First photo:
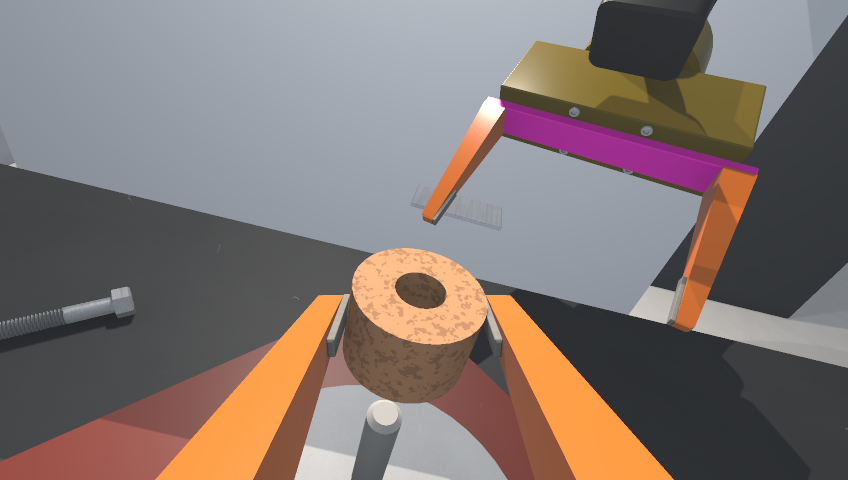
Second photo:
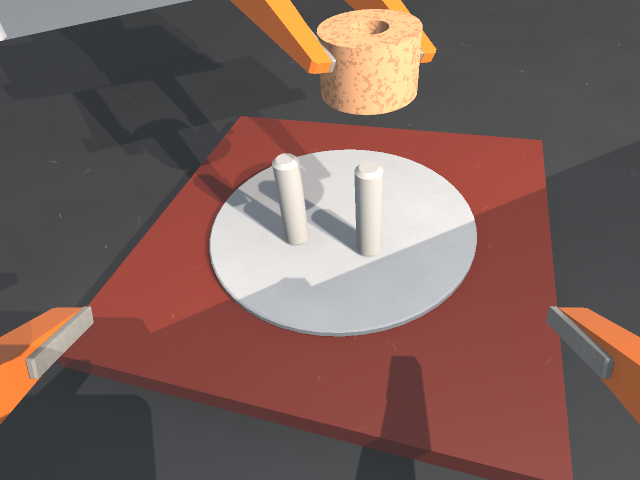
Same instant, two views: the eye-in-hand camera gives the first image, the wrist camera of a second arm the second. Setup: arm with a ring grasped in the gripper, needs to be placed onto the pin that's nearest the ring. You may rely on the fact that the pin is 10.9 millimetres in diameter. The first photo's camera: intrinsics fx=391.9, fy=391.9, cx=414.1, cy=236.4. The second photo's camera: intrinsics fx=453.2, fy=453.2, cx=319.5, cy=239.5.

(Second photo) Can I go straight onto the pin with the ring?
Yes. It's lined up and straight, so guide it straight on.
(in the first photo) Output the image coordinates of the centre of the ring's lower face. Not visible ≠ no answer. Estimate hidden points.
x=404, y=348
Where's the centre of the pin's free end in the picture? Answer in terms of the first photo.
x=385, y=413
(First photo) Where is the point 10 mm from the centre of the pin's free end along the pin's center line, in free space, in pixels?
x=391, y=393
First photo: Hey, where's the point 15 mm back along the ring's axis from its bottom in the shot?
x=416, y=306
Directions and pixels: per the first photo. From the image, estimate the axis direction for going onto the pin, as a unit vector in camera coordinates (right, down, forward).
[-0.20, 0.81, 0.56]
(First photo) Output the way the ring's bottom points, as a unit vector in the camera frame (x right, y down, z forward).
[-0.20, 0.81, 0.55]
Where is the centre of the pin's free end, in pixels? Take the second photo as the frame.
x=368, y=167
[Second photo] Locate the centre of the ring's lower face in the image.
x=368, y=91
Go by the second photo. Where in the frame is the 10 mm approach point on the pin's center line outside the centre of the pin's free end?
x=368, y=144
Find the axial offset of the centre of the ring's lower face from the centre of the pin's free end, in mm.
29.9
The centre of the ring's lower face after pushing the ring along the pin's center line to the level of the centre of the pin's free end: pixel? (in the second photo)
x=369, y=167
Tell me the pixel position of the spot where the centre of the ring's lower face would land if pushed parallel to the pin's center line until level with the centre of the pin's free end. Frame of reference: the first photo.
x=385, y=413
